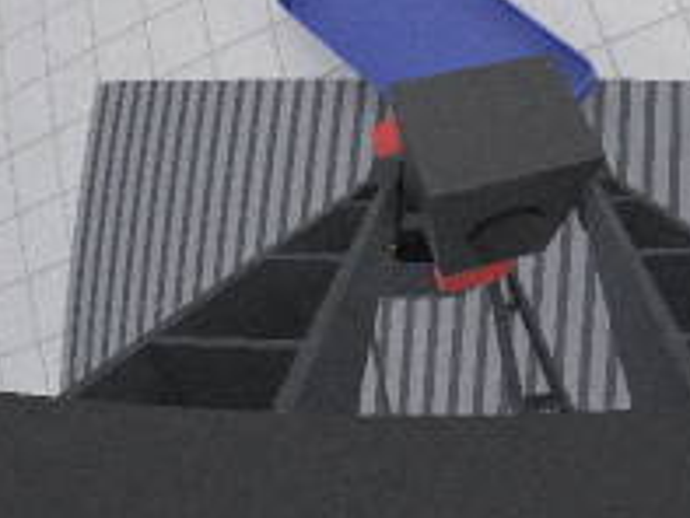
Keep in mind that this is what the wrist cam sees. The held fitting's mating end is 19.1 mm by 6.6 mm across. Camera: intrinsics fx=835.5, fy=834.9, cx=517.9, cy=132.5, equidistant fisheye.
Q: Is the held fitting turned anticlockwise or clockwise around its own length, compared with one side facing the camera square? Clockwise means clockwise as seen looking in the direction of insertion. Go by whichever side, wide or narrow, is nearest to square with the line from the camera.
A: Anticlockwise

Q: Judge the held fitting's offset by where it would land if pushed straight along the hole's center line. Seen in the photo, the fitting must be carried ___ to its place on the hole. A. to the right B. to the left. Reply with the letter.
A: B

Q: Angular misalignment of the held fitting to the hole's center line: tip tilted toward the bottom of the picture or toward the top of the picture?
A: Down

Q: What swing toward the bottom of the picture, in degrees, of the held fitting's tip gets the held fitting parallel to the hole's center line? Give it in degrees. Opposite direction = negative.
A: -25.2

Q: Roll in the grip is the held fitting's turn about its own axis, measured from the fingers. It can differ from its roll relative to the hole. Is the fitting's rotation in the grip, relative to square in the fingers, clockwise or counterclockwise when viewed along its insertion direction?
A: Counterclockwise

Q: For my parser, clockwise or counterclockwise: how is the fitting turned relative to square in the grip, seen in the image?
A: counterclockwise

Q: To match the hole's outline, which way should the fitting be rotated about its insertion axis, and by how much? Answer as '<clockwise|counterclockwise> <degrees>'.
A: clockwise 14.9

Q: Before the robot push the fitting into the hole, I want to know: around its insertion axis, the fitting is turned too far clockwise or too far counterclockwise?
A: Too far counterclockwise

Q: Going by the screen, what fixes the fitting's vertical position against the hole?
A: Bring it higher

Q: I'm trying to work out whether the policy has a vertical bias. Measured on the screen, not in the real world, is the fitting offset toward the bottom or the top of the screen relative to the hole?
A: Bottom

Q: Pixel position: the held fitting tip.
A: (472, 276)

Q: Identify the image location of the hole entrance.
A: (432, 246)

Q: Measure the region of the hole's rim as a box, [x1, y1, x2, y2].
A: [393, 229, 470, 262]

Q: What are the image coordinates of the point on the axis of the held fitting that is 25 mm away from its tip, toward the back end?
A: (479, 222)

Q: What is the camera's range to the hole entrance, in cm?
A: 23.5 cm

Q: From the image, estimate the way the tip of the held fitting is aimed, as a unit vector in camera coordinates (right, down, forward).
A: [-0.11, 0.64, 0.76]

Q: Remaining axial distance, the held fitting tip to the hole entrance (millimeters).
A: Hard to tell from nearly end-on: about 0 to 24 mm. A look from the side would help.

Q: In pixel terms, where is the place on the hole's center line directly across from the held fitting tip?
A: (438, 237)

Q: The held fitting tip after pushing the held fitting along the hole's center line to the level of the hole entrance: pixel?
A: (462, 281)
